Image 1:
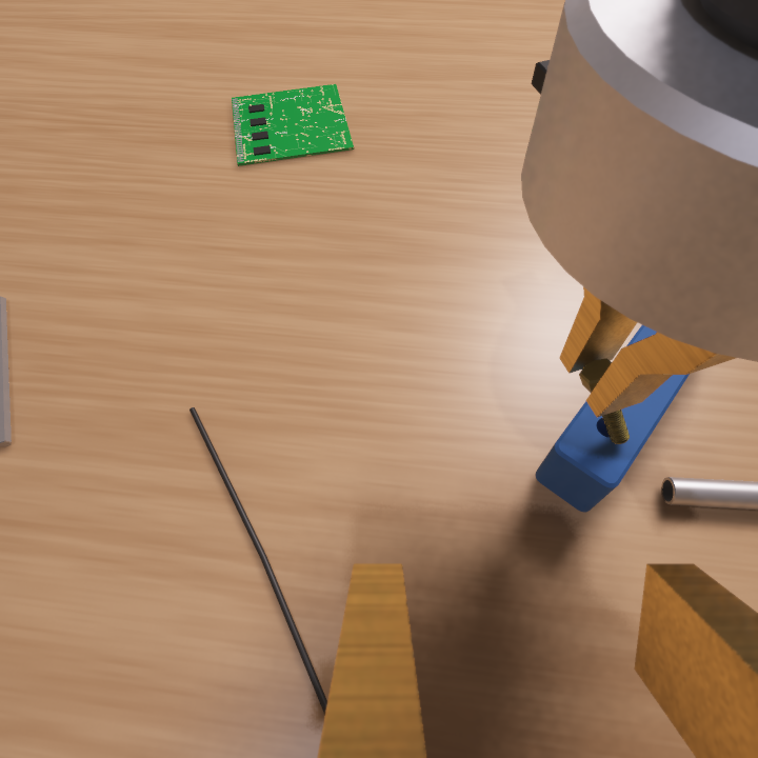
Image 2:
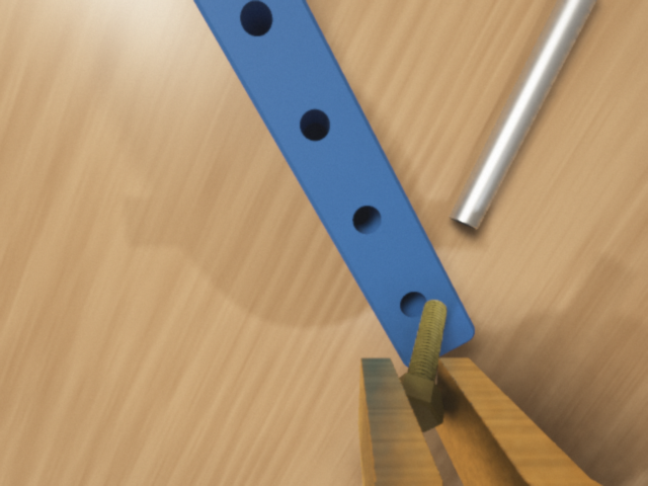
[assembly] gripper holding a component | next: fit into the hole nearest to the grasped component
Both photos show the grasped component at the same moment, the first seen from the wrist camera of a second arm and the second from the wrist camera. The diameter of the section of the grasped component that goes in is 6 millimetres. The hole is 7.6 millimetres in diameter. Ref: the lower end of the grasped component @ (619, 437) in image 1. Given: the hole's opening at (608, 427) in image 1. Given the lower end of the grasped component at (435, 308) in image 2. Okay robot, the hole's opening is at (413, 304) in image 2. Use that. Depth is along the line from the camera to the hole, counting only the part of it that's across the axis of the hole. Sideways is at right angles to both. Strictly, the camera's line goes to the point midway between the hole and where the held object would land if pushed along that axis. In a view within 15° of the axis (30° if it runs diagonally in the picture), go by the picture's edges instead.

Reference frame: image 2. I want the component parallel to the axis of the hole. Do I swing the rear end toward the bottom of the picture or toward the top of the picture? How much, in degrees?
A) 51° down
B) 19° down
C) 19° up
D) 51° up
C
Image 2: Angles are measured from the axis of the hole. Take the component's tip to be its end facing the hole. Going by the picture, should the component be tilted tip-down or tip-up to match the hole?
tip-down
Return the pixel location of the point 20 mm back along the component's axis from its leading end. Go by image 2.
(423, 366)
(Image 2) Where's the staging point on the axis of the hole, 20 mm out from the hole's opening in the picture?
(441, 339)
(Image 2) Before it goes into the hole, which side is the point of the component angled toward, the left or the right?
It's angled toward the right.
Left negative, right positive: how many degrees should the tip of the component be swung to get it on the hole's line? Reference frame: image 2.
-25°
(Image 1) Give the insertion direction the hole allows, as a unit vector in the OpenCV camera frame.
[0.02, 0.51, 0.86]
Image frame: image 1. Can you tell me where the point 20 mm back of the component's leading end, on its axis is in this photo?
(606, 397)
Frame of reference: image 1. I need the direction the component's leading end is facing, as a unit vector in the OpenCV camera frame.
[0.47, 0.68, 0.56]
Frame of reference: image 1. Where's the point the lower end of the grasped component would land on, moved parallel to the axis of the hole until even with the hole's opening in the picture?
(616, 440)
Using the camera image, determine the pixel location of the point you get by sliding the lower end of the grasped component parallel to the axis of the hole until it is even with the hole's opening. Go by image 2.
(432, 304)
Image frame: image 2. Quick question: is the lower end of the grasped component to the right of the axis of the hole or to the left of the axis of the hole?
Right
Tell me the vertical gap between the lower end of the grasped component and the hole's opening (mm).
2.6 mm
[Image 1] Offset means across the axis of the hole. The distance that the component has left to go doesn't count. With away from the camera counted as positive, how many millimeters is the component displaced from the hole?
-2.2 mm
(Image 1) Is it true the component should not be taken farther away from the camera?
No
